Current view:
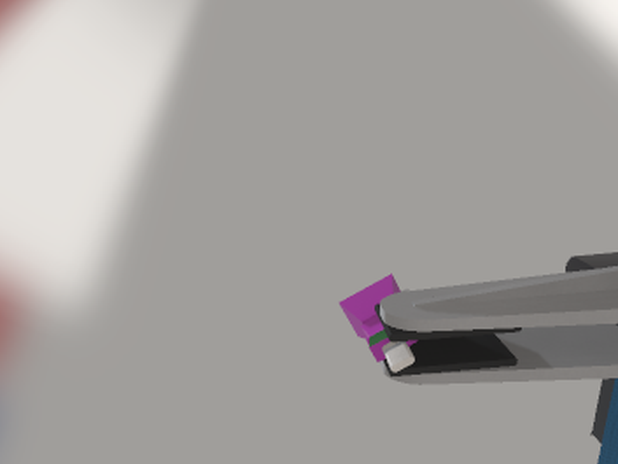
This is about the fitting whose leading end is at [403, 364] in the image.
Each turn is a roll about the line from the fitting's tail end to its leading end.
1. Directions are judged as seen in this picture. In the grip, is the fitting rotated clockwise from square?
No
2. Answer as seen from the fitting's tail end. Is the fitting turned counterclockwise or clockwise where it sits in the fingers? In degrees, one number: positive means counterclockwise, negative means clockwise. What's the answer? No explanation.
-26
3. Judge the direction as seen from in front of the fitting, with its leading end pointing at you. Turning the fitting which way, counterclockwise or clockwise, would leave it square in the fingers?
Clockwise
